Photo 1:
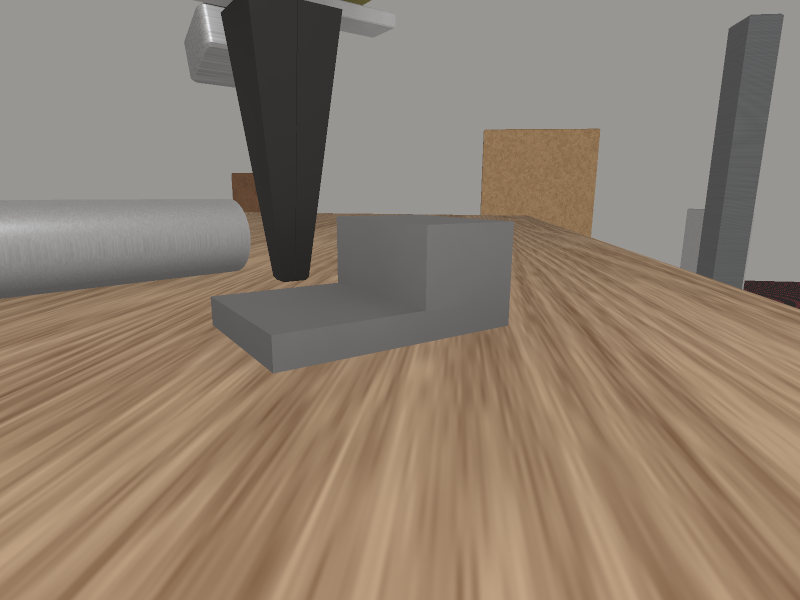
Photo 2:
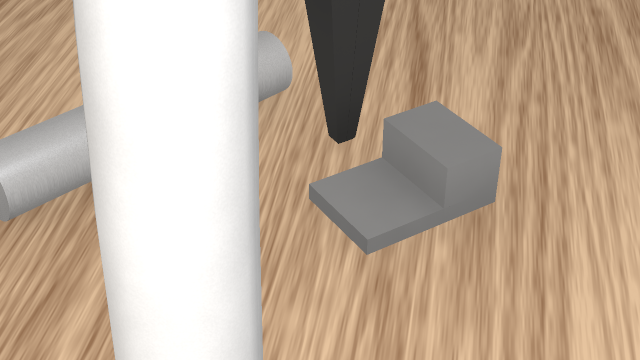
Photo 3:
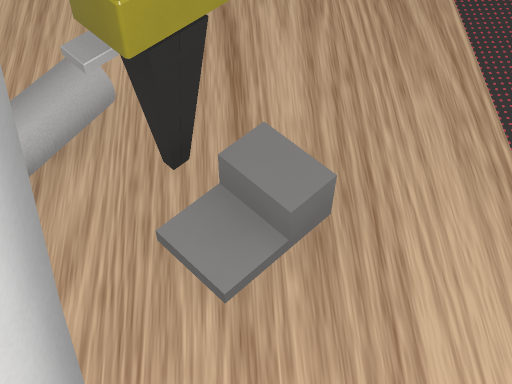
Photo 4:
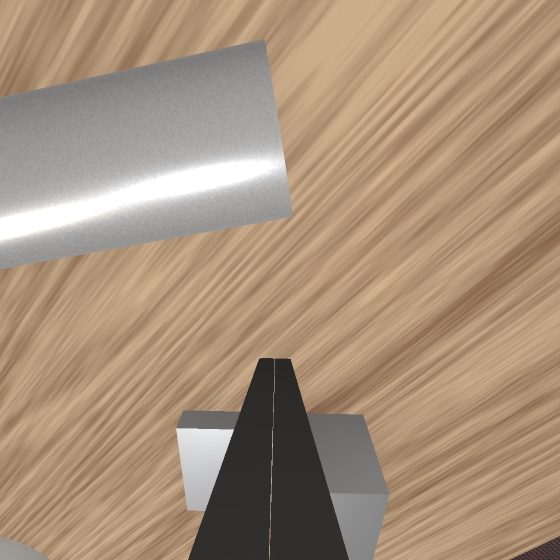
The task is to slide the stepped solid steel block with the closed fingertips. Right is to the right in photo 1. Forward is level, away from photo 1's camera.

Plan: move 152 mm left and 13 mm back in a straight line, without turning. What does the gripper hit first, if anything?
The steel rod
